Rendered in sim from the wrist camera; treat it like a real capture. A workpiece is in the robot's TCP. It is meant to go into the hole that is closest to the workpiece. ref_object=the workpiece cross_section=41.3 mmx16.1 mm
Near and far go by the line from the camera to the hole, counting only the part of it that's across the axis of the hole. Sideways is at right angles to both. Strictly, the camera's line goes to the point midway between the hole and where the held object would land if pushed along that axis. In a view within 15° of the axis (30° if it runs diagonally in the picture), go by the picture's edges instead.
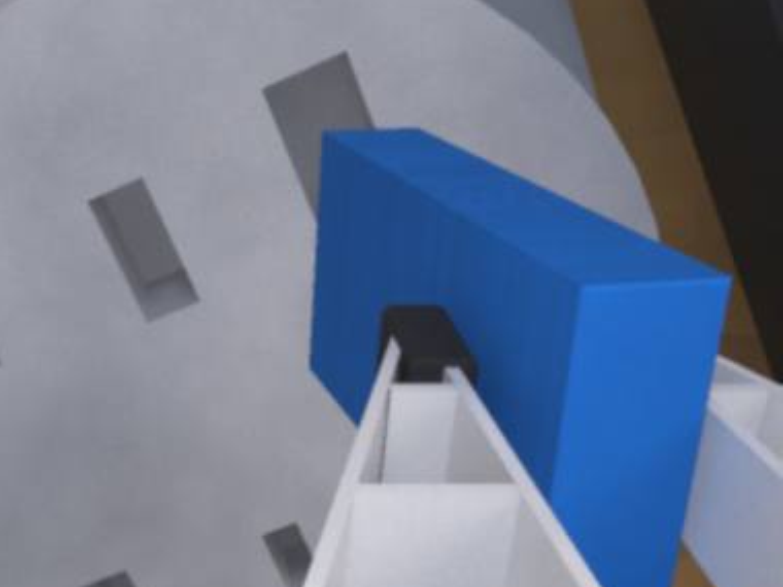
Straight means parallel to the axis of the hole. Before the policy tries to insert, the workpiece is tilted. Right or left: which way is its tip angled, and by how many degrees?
Left, 10 degrees
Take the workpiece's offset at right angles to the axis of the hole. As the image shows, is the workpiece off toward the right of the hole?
No
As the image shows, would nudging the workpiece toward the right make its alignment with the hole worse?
No
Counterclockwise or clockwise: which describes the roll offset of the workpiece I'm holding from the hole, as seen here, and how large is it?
Clockwise, 25°.
